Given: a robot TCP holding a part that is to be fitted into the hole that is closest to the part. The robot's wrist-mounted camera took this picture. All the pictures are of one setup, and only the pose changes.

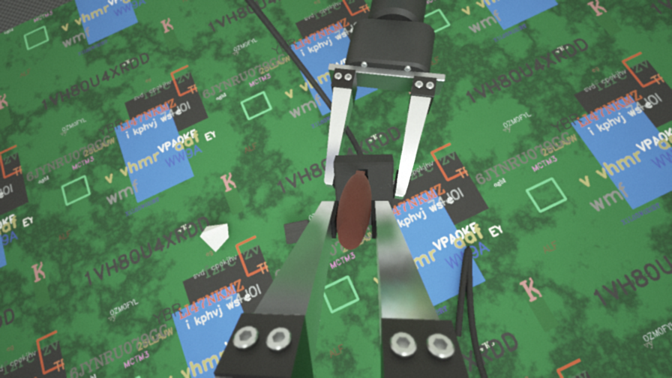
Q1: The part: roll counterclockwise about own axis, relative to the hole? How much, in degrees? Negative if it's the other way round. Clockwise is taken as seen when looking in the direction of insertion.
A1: -7
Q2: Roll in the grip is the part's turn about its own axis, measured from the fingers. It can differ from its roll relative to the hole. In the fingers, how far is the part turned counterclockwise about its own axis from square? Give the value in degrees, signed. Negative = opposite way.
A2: -7
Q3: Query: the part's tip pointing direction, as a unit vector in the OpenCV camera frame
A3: [0.13, -0.36, 0.92]
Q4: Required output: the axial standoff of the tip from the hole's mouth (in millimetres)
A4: 12.3 mm

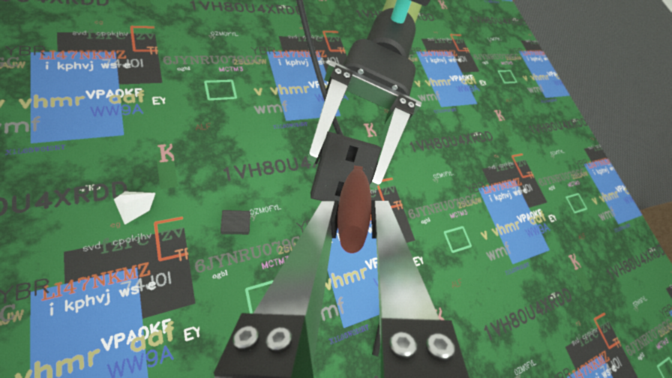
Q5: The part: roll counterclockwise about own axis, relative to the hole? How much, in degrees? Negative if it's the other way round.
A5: 10
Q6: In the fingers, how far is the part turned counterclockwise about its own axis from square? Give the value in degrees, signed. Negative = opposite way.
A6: -9
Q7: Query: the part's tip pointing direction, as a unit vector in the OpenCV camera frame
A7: [0.09, -0.43, 0.90]
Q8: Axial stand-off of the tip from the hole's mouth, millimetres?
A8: Hard to tell from nearly end-on: roughly 19 to 42 mm. A look from the side would help.

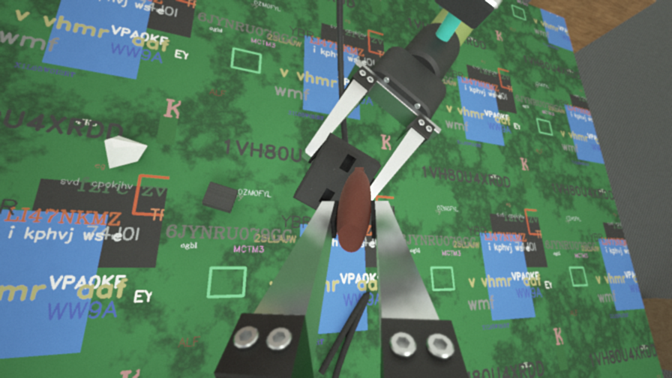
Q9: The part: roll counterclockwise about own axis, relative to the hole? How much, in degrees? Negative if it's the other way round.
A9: 34
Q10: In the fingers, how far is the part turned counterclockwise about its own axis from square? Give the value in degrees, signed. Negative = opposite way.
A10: 0
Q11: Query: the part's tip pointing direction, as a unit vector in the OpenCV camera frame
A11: [0.12, -0.41, 0.90]
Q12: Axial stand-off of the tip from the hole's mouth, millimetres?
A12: Hard to tell from nearly end-on: roughly 1 to 22 mm. A look from the side would help.

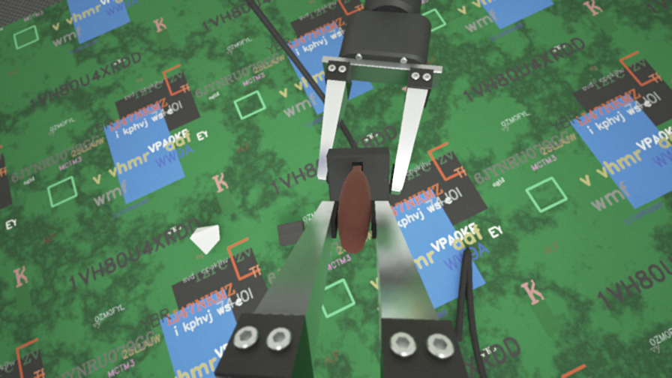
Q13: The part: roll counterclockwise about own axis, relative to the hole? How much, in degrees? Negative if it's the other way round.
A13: 0
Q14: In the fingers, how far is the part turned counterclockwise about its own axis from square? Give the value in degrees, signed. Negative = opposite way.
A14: 0
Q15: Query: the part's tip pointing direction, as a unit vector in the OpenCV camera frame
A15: [0.09, -0.43, 0.90]
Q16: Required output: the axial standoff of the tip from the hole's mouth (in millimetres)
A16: 4.8 mm

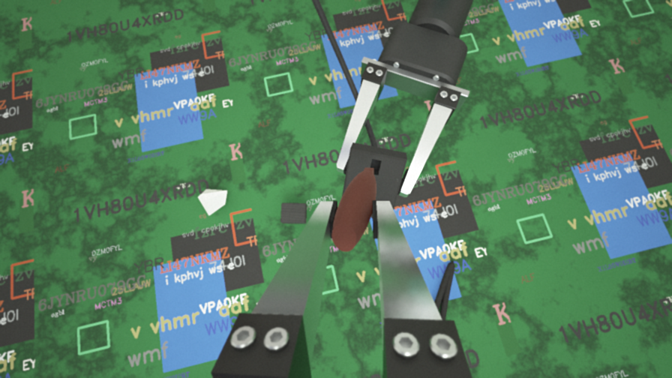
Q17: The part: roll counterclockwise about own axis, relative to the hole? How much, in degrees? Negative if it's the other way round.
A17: 12
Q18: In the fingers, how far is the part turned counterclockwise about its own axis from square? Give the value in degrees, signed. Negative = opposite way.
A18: 0
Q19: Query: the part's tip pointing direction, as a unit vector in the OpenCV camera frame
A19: [0.25, -0.40, 0.88]
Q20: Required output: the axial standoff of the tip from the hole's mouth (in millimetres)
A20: 25.7 mm

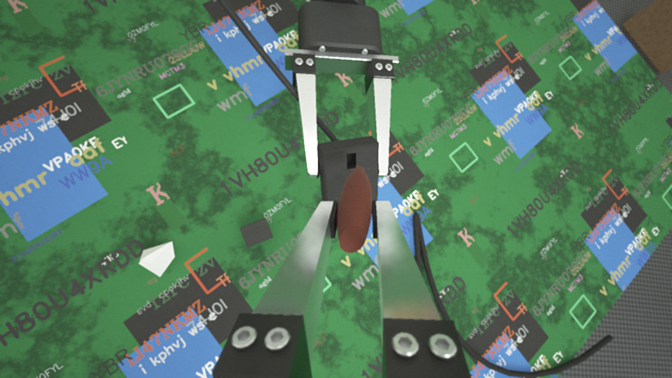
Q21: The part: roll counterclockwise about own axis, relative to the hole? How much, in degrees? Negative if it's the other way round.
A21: -24
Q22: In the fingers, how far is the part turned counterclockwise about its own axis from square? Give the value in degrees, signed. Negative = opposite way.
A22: -24
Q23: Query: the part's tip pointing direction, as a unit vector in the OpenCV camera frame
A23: [0.09, -0.43, 0.90]
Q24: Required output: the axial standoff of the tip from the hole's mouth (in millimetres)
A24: 18.3 mm

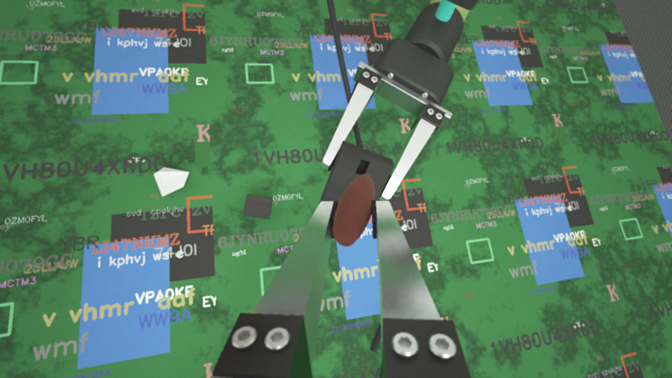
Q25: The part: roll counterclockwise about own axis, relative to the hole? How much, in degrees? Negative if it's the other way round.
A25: 23
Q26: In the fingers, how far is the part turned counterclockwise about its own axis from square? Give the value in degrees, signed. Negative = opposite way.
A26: 0
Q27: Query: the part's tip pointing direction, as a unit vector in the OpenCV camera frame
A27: [0.22, -0.31, 0.92]
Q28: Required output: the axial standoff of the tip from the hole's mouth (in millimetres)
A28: 27.2 mm

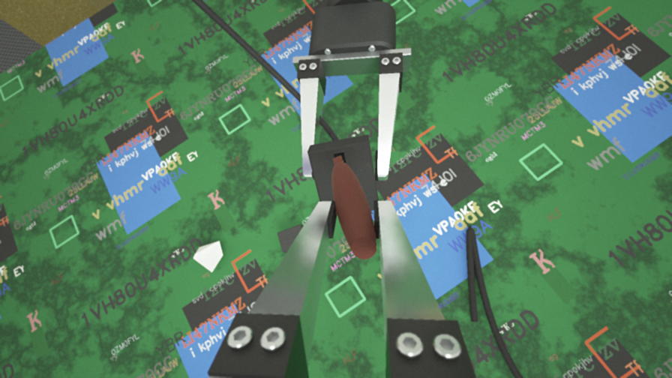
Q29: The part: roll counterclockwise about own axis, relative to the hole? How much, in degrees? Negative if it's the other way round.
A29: 10
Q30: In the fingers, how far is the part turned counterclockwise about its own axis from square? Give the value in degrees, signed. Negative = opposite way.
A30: 16
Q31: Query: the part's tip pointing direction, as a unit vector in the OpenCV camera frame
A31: [-0.14, -0.57, 0.81]
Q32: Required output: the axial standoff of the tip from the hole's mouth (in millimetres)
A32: 8.3 mm
